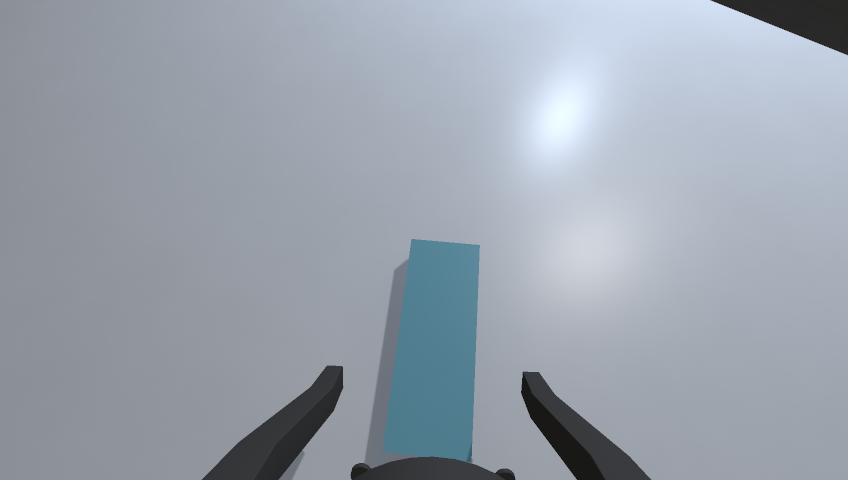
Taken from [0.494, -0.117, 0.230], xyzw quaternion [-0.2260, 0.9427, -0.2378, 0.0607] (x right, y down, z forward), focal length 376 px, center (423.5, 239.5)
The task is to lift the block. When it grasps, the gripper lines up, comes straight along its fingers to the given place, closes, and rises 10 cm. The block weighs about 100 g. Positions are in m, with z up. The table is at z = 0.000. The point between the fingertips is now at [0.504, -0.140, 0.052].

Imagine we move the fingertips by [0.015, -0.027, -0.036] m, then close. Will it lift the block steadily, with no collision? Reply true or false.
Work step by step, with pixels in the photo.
Open fingertips: [359, 330] and [499, 334]
Their height above the table: 0.016 m
Way in: clear.
The fingers overlap it by 0.013 m from their tips.
Width at the pads: 0.043 m
Once gripped, the pads press on it head-on.
Weight: about 100 g
Center of mass: [436, 340]
The pads can hold that.
Answer: true

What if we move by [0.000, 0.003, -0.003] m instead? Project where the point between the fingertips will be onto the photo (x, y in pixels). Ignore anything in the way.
[428, 387]

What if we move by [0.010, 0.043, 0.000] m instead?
[362, 468]
